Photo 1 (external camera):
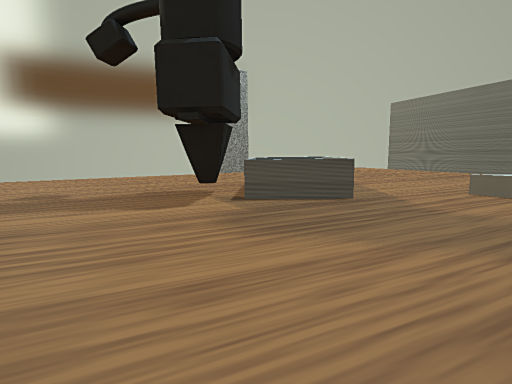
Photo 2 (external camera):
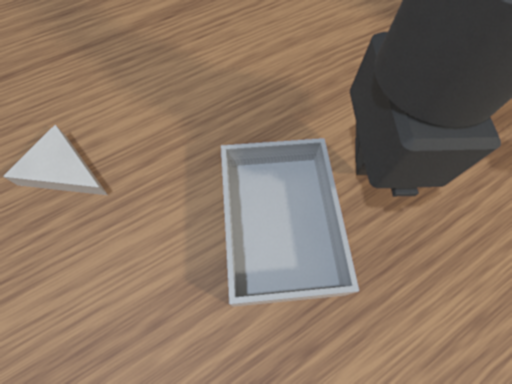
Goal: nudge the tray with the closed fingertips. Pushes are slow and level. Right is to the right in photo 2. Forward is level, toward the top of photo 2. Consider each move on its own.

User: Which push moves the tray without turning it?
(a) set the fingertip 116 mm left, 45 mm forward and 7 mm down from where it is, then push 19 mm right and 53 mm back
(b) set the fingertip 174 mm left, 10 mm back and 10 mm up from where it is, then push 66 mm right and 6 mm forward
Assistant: (a)

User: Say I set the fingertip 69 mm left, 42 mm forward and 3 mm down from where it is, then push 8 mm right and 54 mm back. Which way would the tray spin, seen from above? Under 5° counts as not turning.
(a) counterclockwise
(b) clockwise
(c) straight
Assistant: b

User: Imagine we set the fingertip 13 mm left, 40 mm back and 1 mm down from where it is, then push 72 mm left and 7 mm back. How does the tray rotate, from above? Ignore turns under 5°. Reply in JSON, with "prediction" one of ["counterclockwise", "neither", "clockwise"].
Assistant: {"prediction": "neither"}

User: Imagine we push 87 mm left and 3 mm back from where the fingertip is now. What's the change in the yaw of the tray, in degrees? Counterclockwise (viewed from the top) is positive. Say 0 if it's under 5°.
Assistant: 35

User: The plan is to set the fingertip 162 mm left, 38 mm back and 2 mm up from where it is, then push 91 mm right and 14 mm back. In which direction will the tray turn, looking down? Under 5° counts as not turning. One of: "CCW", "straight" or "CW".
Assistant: straight

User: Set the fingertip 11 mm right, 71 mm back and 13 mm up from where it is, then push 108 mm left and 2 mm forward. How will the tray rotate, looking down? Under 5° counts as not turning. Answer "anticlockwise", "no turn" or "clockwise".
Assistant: clockwise

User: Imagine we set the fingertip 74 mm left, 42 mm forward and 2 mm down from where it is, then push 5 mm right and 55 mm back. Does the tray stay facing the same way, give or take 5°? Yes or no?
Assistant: No

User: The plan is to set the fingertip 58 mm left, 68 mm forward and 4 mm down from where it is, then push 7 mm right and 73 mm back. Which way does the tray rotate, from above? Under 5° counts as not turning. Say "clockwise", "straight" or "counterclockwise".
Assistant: clockwise

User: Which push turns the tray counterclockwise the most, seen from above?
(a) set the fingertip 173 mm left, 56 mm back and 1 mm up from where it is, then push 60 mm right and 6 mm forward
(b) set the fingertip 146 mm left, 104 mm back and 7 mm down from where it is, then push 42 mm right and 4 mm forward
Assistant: (b)

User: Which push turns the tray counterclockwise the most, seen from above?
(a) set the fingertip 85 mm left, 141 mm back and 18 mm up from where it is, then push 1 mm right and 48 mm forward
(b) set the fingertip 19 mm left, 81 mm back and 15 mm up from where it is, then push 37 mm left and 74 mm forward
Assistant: (b)

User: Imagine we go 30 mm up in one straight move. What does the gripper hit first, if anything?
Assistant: Nothing
